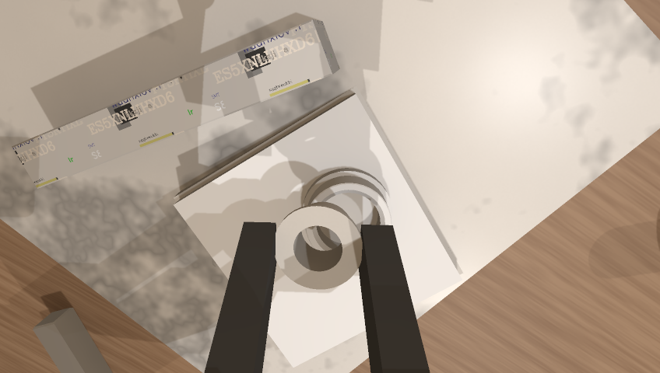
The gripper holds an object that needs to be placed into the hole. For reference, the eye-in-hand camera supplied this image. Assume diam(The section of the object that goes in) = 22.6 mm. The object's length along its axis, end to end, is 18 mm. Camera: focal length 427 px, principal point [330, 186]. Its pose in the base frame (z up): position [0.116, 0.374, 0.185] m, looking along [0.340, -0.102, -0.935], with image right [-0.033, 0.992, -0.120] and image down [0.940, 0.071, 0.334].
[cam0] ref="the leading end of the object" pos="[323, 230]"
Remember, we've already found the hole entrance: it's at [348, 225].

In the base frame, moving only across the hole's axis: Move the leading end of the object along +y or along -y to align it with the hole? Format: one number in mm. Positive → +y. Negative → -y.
9.9

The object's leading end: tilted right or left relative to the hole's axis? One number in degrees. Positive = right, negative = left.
5

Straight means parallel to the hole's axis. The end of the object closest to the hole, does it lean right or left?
It leans right.

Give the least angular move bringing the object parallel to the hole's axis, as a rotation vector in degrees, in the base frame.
[-5, 0, 0]

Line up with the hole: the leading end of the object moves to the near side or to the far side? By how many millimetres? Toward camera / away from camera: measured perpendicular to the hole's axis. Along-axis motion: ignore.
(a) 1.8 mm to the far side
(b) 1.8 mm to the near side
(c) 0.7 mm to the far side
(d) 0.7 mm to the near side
a

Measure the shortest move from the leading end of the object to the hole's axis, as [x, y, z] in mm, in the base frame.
[1.0, 9.9, -1.1]

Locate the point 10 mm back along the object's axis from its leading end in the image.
[320, 240]

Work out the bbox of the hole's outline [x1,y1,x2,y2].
[316, 194, 380, 254]

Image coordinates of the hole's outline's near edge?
[347, 194]

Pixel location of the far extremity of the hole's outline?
[349, 254]

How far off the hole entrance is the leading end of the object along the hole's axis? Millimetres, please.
9.2 mm

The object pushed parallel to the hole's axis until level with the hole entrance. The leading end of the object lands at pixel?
[323, 221]

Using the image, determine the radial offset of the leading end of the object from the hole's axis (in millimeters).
10.0
